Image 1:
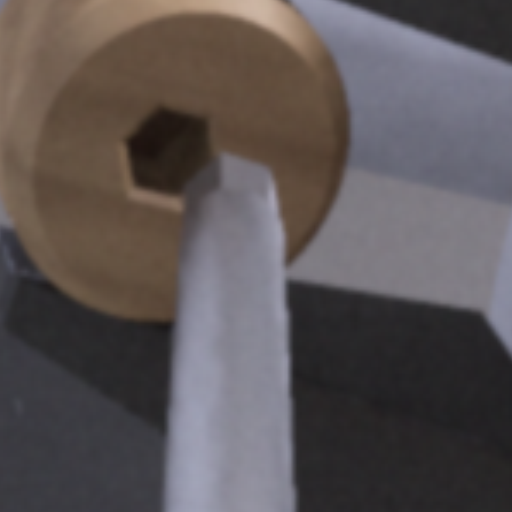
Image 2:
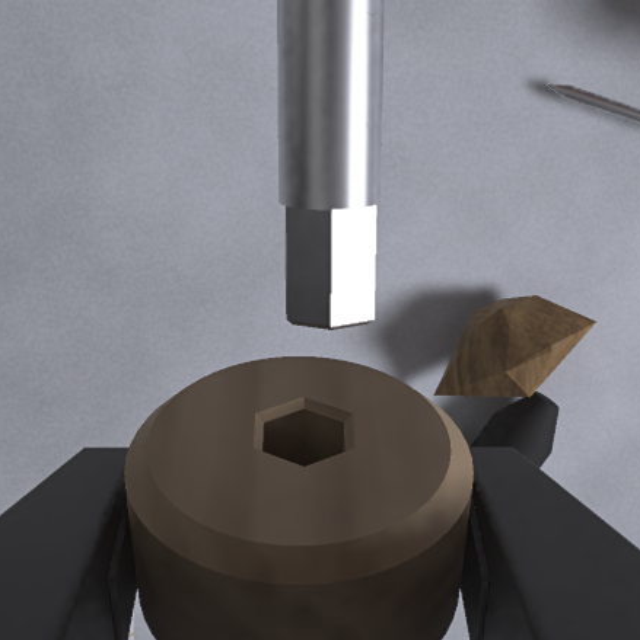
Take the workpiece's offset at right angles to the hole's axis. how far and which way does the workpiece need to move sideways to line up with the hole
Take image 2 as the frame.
2.1 mm left
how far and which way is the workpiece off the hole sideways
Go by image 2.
2.1 mm right
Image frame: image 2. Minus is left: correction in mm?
-2.1 mm
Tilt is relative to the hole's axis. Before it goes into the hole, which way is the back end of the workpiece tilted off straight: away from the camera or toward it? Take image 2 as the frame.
The back end is tilted 16.6° away from the camera.
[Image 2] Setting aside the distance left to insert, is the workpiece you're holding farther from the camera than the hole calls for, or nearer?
Nearer
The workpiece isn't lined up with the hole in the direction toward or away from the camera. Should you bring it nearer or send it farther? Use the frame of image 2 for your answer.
Farther
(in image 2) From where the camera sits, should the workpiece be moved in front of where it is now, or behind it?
behind
